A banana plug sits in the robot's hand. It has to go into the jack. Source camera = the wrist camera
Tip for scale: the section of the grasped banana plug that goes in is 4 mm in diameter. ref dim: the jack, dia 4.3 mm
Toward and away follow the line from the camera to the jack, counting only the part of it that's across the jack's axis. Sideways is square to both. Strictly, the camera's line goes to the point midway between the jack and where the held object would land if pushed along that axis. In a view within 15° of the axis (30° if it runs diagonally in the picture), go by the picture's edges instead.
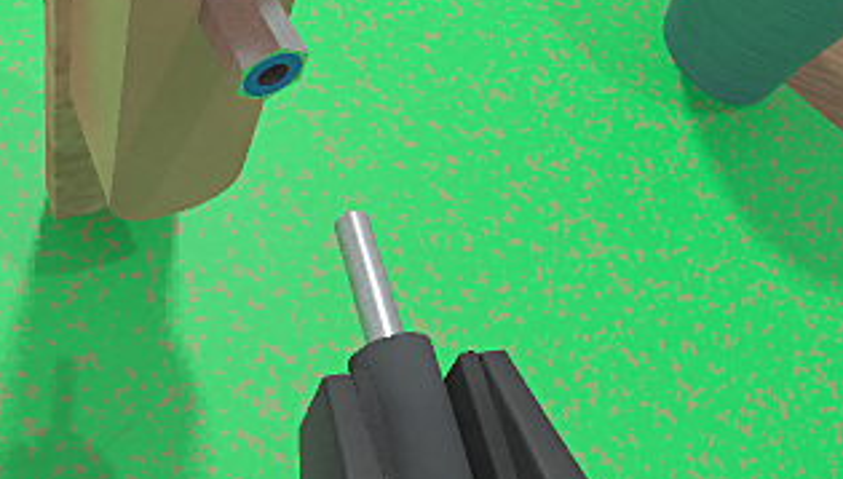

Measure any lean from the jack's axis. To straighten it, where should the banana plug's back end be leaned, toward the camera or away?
It should be leaned away from the camera.

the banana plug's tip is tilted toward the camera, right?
no

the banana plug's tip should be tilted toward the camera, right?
yes

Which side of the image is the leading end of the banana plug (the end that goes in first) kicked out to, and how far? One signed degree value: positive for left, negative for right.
-9°

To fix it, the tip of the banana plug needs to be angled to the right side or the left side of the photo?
It needs to be angled to the left side.

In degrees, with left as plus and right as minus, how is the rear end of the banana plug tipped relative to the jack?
+9°
